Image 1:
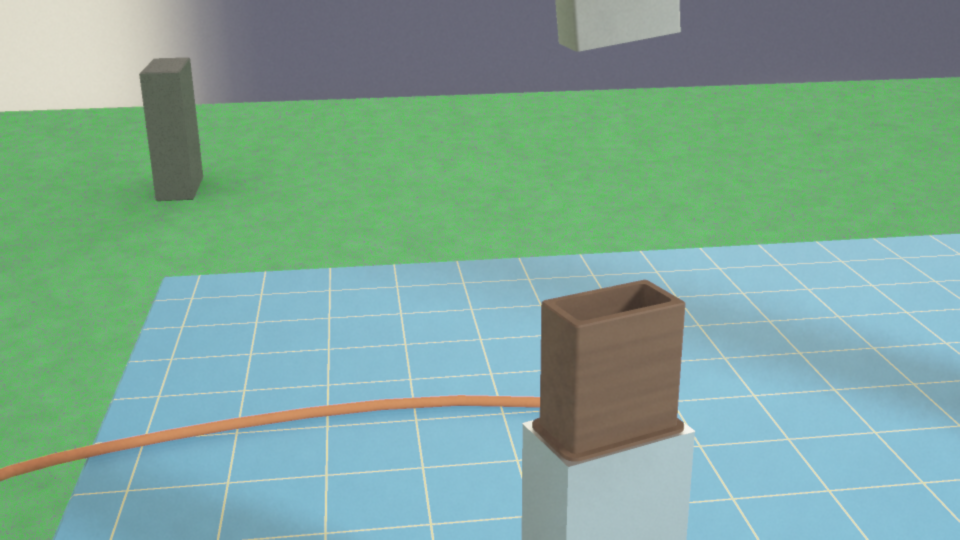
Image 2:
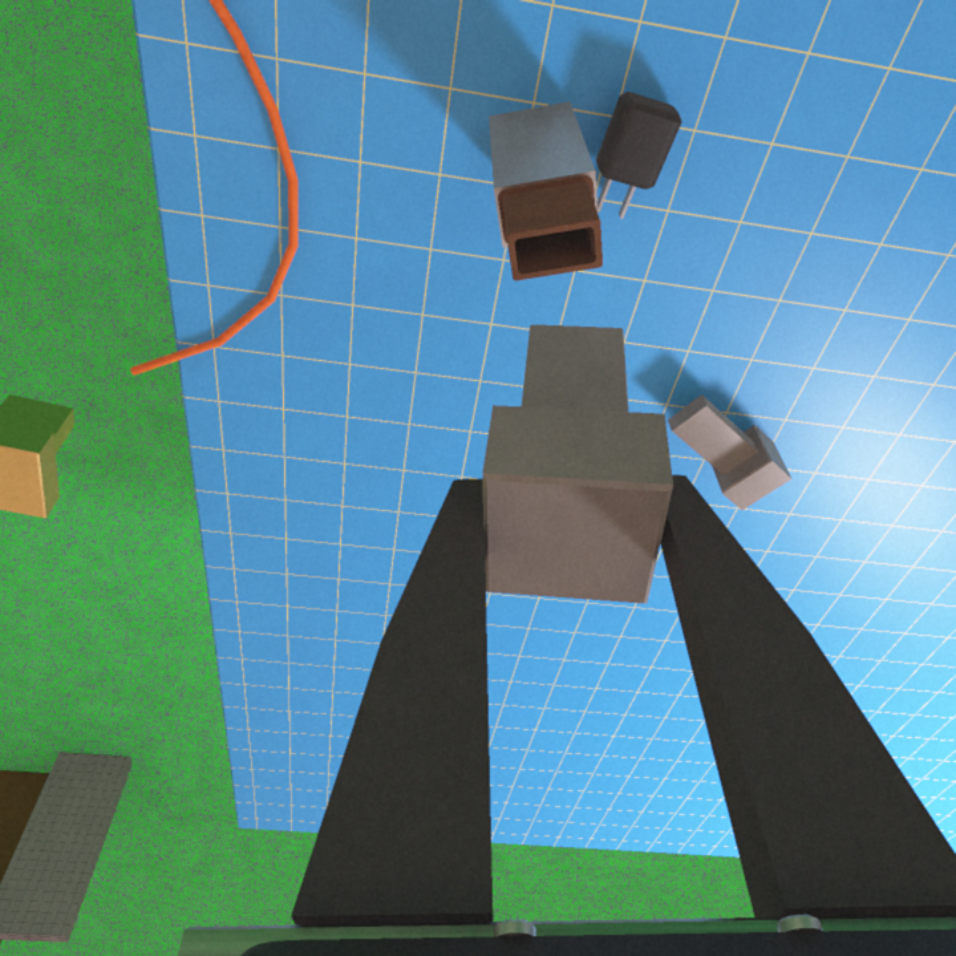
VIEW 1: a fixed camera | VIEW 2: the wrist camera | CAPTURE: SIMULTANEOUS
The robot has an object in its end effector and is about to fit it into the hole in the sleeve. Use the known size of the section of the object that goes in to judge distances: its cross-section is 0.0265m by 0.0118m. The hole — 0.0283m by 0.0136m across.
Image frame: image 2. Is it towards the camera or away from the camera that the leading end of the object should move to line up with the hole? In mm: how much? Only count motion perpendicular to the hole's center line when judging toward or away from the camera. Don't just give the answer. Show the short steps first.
Image 2: leading end at (575, 343), hole at (555, 251)
Image 1: leading end at (619, 37), hole at (613, 301)
Let g be the gap along the axis, d the offset away from image 2's camera, and s the offset to the right in image 2
s ≈ 0.2 mm
In image 2 it looks 26.4 mm out along the axis: 0.43 g + 0.9 d = 26.4
In image 1 it looks 62.0 mm out along the axis: 0.92 g - 0.31 d + 0.25 s = 62.0
Solving: g = 66.5 mm, d = -2.4 mm
Answer: away, 2.4 mm

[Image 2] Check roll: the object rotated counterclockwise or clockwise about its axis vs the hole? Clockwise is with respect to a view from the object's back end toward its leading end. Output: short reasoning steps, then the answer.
Across its leading end, its midline runs from (529, 342) to (621, 345)
Matched to the hole, that would run from (529, 347) to (621, 340)
So it's rolled about 8° clockwise
Answer: clockwise

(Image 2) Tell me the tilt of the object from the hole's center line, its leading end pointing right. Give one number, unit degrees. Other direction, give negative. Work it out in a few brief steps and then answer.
Leading end at (575, 343)
50 mm back along its center line: (572, 458)
If it were straight, that would be at (597, 454)
The difference has a component of 25.3 px left
At about 4.24 px/mm, that's 25.3 / 4.24 = 6.0 mm
Its back end leans asin(6.0 / 50) = 7° that way, so its leading end points right
Answer: 7

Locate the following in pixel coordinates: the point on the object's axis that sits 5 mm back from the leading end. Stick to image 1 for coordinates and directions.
(618, 16)

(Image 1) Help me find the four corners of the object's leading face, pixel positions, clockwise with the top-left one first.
(557, 42), (658, 23), (681, 31), (576, 51)

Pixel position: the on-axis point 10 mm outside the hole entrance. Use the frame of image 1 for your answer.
(614, 265)

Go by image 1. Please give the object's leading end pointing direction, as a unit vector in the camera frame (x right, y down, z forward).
[0.11, 0.90, 0.42]

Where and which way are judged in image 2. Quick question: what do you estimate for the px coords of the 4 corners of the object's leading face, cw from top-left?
(529, 324), (623, 328), (619, 363), (528, 359)

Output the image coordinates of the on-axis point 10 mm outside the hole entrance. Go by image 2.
(558, 263)

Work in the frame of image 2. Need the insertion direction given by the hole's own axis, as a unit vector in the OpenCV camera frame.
[-0.01, -0.66, 0.75]

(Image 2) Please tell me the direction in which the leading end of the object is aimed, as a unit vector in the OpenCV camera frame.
[0.11, -0.68, 0.73]

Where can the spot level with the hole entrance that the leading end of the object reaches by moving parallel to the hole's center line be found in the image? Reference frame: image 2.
(555, 245)

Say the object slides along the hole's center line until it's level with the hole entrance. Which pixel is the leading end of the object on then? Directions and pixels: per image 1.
(608, 298)
